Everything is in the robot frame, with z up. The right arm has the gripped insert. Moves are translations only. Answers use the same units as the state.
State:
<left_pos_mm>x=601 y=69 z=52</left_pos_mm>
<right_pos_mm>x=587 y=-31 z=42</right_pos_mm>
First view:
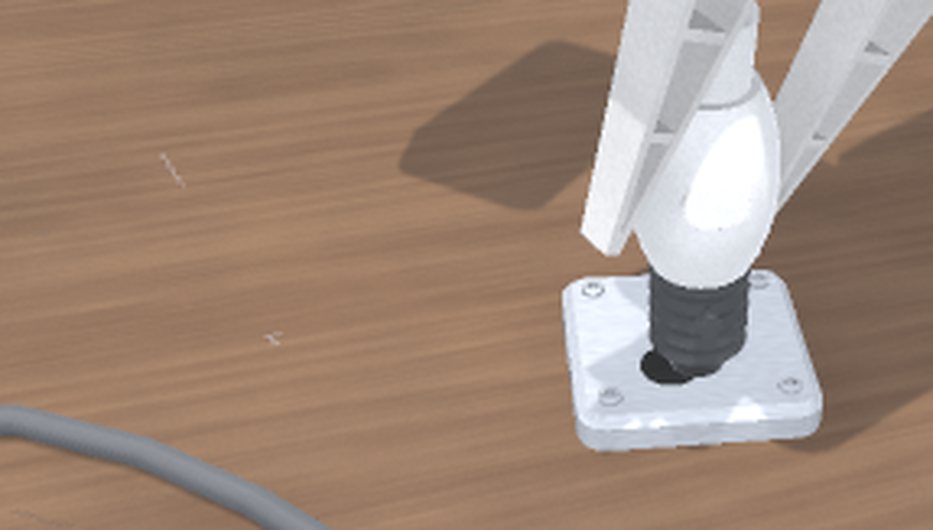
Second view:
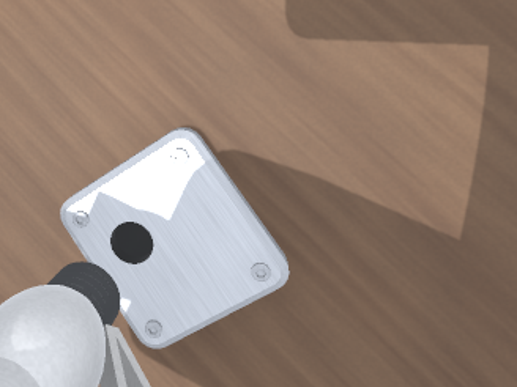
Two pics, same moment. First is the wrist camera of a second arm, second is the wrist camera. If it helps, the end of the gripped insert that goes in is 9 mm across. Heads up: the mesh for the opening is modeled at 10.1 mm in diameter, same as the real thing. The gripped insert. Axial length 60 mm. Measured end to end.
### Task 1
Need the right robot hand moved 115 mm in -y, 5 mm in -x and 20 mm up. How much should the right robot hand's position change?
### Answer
x=-5 y=-115 z=20
